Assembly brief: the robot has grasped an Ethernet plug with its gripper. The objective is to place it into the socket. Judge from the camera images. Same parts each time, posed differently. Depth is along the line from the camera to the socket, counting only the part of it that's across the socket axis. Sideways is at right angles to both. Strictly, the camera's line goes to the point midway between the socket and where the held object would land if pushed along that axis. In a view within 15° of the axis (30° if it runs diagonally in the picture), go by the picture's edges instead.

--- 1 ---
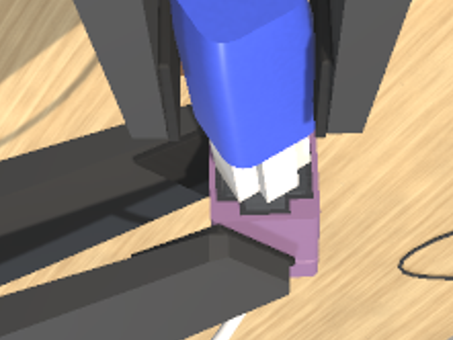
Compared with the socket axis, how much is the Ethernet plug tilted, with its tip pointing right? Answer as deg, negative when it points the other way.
2
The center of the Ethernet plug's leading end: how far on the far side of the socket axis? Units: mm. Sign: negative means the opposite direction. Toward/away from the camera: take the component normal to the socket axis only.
0.0
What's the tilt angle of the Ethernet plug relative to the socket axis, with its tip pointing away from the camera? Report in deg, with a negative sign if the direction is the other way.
0
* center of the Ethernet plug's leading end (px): [263, 164]
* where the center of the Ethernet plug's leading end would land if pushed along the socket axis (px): [263, 172]
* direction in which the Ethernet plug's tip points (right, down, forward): [0.07, 0.44, 0.89]
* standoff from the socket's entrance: 2.4 mm

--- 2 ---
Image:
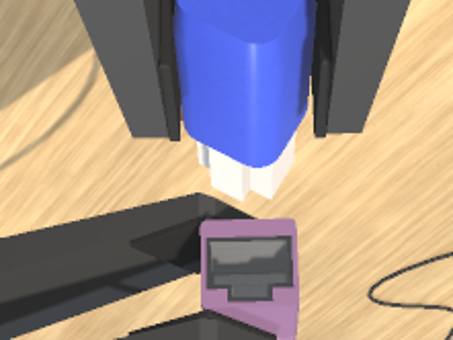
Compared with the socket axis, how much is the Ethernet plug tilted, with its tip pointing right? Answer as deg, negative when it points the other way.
-1
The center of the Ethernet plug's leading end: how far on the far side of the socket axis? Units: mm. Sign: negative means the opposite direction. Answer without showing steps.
4.8
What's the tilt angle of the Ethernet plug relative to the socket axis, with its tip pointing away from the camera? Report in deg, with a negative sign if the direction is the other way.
1
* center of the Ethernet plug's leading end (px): [246, 163]
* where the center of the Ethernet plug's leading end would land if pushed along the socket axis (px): [248, 234]
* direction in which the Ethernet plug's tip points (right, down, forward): [-0.01, 0.43, 0.90]
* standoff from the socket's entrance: 25.8 mm

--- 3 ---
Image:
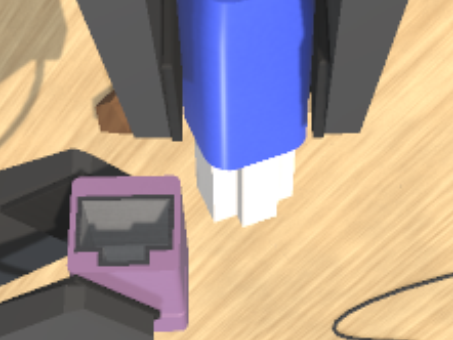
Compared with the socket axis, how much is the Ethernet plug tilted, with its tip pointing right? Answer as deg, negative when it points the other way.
-2
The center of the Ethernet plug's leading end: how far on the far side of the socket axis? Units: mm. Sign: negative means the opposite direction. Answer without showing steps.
0.5
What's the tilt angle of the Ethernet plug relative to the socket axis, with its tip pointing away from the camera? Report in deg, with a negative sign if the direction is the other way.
-7
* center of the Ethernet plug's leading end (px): [244, 191]
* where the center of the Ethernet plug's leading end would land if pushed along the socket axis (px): [244, 205]
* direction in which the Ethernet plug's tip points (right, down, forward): [-0.01, 0.60, 0.80]
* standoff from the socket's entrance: 4.1 mm

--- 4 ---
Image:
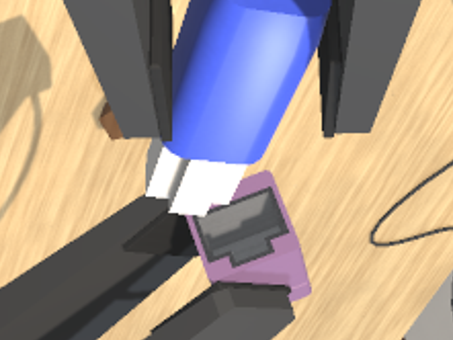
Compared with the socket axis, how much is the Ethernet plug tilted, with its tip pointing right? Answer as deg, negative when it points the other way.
-24
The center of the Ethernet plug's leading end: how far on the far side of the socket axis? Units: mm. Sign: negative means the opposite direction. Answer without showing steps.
-2.2
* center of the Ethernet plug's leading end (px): [186, 181]
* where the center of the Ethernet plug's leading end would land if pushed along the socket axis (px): [216, 247]
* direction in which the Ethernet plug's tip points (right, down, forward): [-0.27, 0.53, 0.80]
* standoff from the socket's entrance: 26.4 mm

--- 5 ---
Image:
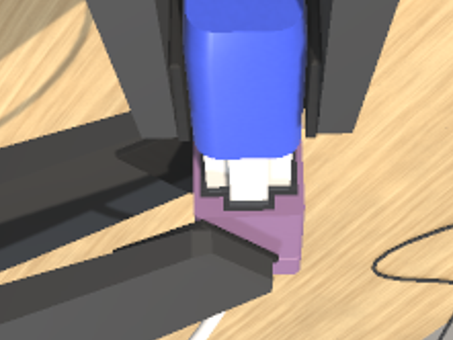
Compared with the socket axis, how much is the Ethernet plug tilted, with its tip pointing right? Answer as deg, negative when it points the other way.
0
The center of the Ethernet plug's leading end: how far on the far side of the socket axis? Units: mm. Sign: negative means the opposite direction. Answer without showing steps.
0.0
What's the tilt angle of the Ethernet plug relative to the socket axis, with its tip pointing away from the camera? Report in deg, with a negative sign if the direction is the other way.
0
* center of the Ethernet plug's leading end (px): [248, 165]
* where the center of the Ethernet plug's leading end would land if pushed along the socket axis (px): [248, 168]
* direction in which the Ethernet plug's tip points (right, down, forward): [0.00, 0.45, 0.89]
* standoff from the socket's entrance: 0.8 mm

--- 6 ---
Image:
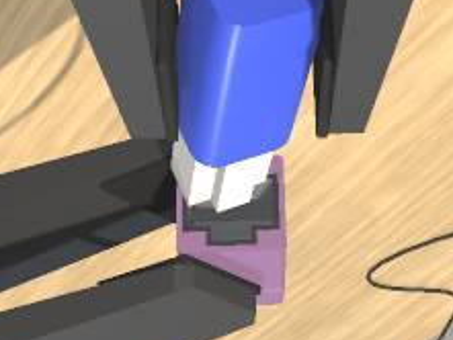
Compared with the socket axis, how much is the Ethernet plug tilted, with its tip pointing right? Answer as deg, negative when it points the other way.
-8
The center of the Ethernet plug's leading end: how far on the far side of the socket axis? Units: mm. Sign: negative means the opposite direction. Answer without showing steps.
2.3
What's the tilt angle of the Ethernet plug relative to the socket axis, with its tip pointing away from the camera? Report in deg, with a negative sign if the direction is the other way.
-3
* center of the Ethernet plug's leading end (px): [217, 175]
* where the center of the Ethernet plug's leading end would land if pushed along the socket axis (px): [218, 188]
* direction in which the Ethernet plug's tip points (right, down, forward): [-0.13, 0.50, 0.86]
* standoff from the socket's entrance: 4.5 mm

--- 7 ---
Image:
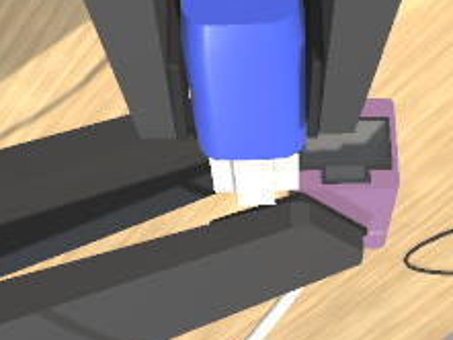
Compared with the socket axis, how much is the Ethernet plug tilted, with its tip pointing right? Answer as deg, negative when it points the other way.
2
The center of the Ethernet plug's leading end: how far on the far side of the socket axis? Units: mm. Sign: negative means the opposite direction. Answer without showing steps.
-8.0
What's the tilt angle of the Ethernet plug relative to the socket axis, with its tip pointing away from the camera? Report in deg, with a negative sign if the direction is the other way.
-2
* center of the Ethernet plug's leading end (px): [256, 171]
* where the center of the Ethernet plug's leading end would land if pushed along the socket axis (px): [256, 186]
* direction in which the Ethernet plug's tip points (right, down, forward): [0.04, 0.48, 0.88]
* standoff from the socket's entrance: 5.1 mm

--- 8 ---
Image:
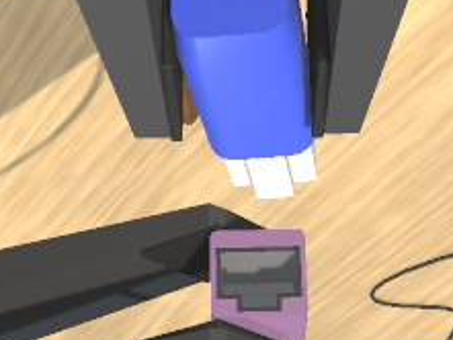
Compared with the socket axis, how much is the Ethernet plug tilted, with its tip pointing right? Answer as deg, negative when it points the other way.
7
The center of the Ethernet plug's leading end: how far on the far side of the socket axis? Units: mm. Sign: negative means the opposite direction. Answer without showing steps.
5.3
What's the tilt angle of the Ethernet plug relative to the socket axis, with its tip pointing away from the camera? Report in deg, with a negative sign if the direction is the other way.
1
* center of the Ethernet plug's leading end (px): [275, 162]
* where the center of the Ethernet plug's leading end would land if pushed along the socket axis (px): [273, 242]
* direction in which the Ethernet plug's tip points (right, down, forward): [0.12, 0.43, 0.89]
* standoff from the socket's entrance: 29.7 mm
